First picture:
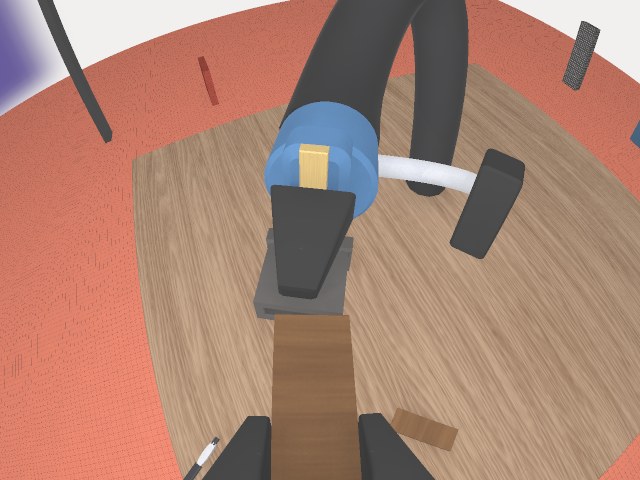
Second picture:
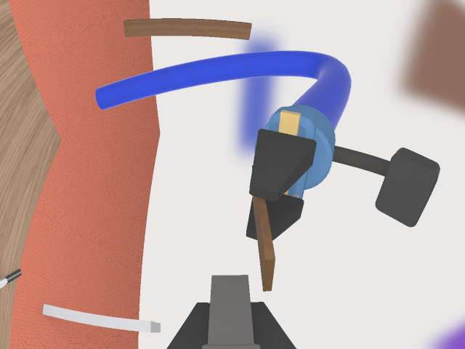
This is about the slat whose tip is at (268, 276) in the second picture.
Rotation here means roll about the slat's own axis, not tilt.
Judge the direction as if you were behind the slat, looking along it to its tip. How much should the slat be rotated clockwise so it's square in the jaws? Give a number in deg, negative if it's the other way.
-4
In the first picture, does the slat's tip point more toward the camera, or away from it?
away
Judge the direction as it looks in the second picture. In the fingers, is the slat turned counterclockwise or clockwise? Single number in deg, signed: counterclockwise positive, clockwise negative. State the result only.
4
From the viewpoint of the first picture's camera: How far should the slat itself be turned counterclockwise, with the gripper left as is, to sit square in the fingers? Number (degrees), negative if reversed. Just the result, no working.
4
